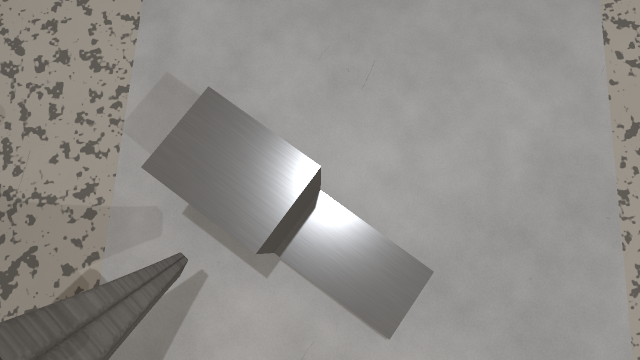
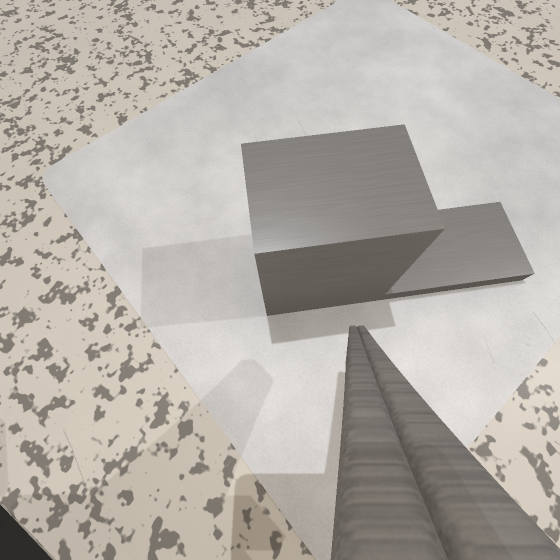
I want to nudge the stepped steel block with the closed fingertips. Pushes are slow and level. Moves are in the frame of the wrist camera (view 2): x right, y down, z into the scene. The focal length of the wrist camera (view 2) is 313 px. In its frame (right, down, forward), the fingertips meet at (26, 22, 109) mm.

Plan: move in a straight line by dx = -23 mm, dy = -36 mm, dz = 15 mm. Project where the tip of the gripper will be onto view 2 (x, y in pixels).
(287, 245)

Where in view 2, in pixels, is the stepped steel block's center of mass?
(344, 239)

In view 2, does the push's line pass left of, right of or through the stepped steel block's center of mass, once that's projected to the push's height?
Left of it

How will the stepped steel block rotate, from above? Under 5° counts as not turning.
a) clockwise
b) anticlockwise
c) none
a
